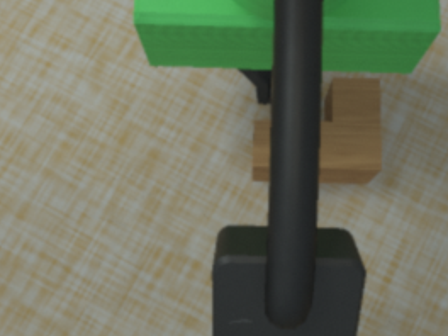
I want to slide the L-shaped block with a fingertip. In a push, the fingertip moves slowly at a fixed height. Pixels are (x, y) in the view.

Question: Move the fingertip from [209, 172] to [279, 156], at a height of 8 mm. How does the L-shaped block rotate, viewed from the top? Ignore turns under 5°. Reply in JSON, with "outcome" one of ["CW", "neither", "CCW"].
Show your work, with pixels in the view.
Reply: In the view, it goes mostly right.
The center of mass is at [323, 141]. Projected to the push's height, it's at [321, 146].
The push's line passes through the center of mass.
Pushing right, through the center of mass, slides it with almost no turn.
Answer: {"outcome": "neither"}
